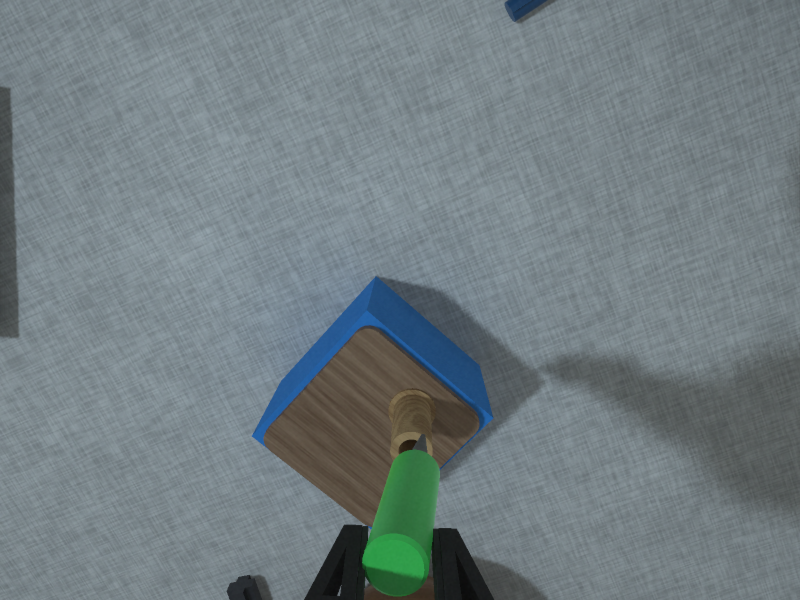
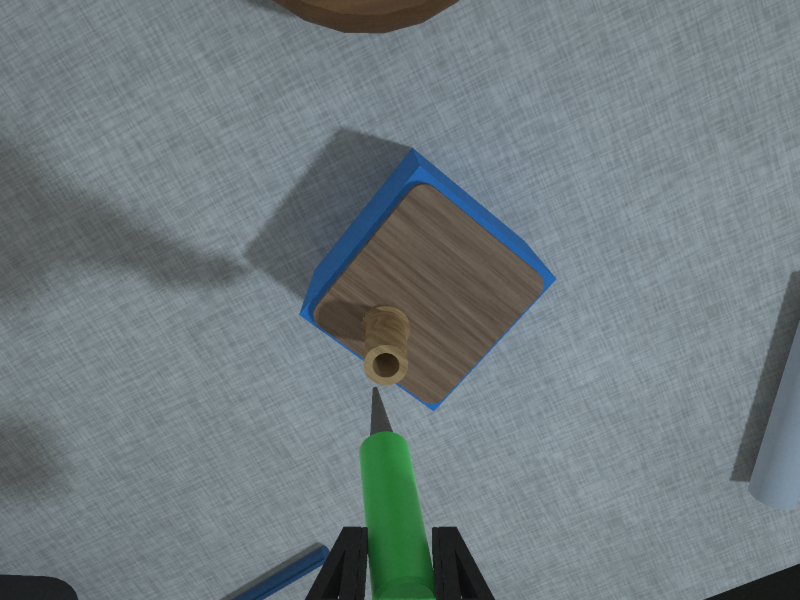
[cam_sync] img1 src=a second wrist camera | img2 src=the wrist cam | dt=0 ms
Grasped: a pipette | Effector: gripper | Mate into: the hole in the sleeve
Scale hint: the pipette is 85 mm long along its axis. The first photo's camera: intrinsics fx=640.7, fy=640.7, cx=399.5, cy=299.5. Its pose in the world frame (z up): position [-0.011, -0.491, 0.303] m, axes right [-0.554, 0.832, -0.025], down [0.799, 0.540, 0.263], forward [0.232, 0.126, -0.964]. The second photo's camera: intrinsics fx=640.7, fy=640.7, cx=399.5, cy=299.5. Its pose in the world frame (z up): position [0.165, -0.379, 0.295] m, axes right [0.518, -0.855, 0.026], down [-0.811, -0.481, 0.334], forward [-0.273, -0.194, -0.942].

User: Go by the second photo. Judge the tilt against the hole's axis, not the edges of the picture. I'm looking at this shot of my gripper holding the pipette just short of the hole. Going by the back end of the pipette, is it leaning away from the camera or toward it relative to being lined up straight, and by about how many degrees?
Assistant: Away from the camera, 7°

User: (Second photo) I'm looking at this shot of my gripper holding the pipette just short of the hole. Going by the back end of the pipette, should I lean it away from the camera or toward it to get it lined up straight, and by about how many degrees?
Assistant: Toward the camera, 7°

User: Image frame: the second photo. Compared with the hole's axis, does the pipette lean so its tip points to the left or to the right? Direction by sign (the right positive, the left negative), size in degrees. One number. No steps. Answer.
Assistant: -5

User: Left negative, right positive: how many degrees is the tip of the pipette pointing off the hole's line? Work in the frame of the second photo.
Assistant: -5°

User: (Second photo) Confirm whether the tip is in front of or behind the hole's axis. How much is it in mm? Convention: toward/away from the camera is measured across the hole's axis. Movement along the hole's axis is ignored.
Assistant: behind, 7.6 mm
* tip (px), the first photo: [423, 436]
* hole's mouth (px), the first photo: [411, 451]
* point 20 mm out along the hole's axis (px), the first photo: [410, 480]
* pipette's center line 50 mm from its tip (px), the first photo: [409, 498]
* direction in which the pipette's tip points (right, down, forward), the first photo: [0.11, -0.13, 0.98]
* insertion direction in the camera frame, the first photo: [0.02, -0.26, 0.96]
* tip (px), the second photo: [375, 388]
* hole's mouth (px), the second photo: [385, 365]
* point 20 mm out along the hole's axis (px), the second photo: [386, 392]
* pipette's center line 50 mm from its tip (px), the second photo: [389, 492]
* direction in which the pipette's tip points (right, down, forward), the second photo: [-0.12, -0.45, 0.89]
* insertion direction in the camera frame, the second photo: [-0.03, -0.33, 0.94]
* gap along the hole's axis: 2.7 mm
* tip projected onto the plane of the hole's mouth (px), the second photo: [375, 385]
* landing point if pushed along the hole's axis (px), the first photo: [423, 432]
